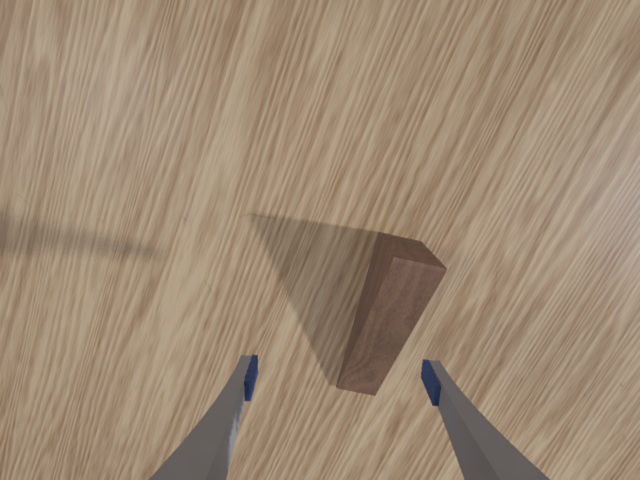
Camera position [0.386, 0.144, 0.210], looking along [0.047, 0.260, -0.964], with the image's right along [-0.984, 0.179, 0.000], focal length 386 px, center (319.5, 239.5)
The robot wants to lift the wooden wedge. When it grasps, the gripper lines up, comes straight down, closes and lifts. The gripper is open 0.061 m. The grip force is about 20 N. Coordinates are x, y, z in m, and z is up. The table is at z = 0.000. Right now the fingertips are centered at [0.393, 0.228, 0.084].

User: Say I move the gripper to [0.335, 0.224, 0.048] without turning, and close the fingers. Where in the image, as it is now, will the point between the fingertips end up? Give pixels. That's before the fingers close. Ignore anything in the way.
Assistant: [460, 292]

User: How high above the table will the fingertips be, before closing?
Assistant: 0.048 m

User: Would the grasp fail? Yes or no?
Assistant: Yes
